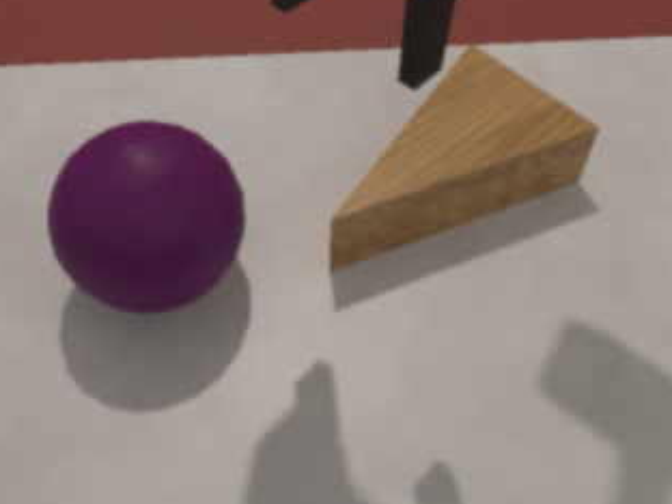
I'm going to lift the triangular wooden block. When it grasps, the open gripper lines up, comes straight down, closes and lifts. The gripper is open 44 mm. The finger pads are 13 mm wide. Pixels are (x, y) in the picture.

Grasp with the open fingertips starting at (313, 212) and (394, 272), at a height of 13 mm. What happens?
It's held firmly, and lifts cleanly.
